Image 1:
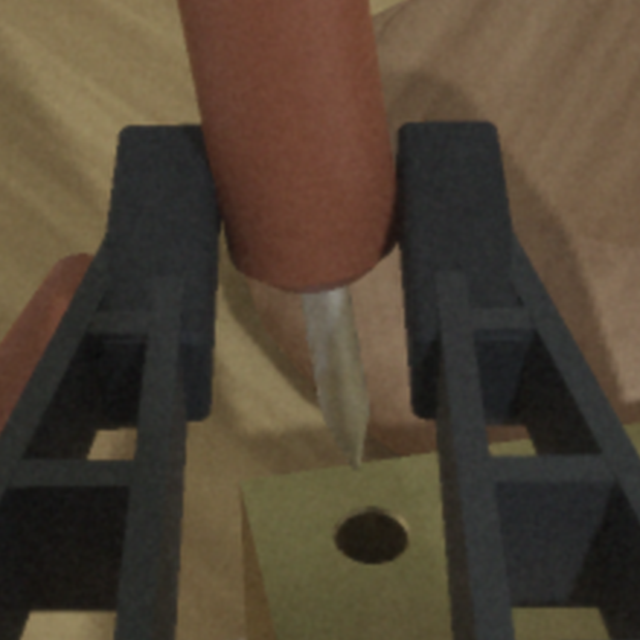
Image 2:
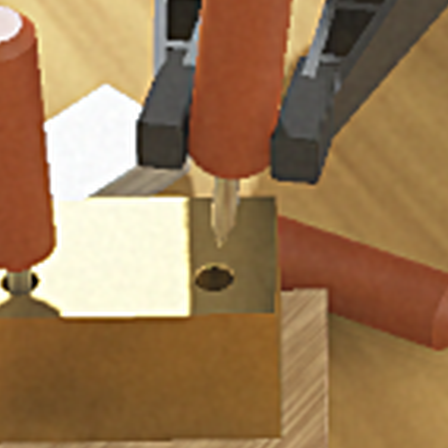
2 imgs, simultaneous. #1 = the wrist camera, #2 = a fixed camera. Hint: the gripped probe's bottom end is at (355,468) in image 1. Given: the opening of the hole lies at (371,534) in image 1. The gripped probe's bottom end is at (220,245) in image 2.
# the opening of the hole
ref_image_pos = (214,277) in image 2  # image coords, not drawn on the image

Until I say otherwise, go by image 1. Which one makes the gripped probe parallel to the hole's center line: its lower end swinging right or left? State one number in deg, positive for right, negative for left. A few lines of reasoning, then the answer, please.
Lower end at (355,468)
30 mm back along its center line: (295,126)
If it were straight, that would be at (357,138)
The difference has a component of 63.0 px left
At about 14.6 px/mm, that's 63.0 / 14.6 = 4.3 mm
Its top leans asin(4.3 / 30) = 8° that way, so its lower end points right
Final answer: -8
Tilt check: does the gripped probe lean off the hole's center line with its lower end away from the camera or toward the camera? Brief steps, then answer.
If it were straight, the gripped probe would be seen about 47° from end-on
It's seen about 52° from end-on
Its top leans 52 - 47 = 5° away from the camera, so its lower end points toward the camera
Final answer: Toward
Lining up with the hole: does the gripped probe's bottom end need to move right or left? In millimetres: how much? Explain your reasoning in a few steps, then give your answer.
Lower end at (355,468), hole at (371,534)
Gap along the axis ≈ 6.9 mm
Pushed straight in, it lands at (355,533)
Its miss has a component of 16.5 px left
Scale that way ≈ 12.68 px/mm
Offset = 16.5 / 12.68 = 1.3 mm
Final answer: Right, 1.3 mm
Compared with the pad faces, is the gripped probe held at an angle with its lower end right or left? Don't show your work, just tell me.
Right
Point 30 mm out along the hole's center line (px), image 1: (375,223)
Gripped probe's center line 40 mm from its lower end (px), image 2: (241,56)
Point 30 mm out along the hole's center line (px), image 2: (204,125)
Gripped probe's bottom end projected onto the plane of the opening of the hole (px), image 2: (222,279)
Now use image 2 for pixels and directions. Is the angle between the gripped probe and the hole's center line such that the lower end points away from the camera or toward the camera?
Away
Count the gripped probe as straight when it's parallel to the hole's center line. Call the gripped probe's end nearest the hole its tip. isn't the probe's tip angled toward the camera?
no
